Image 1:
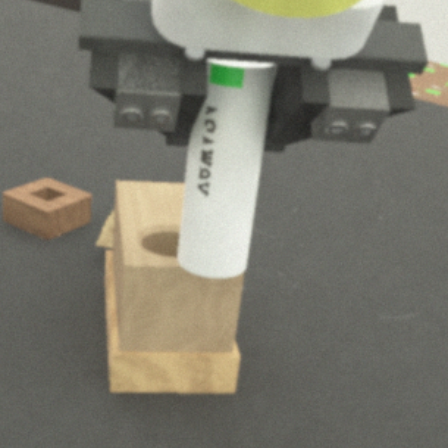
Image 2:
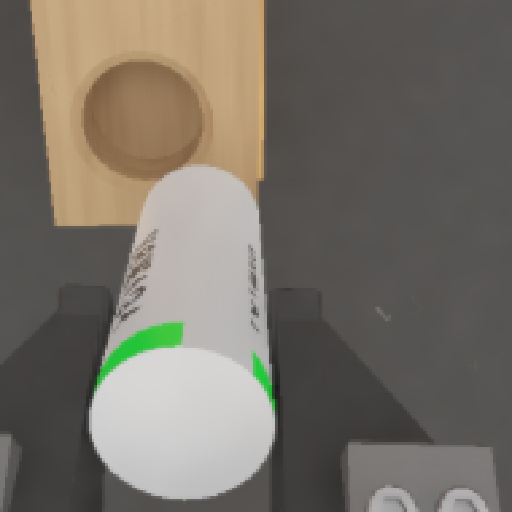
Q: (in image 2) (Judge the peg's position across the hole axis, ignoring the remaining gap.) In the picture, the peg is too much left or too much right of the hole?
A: Too much right

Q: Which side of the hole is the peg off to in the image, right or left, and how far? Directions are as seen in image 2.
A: Right, 15.2 mm

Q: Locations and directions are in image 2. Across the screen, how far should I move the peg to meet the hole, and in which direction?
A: 15.2 mm to the left

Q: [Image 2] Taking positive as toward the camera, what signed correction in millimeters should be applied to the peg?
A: +16.8 mm

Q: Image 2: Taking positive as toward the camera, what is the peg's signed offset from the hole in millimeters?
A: -16.8 mm
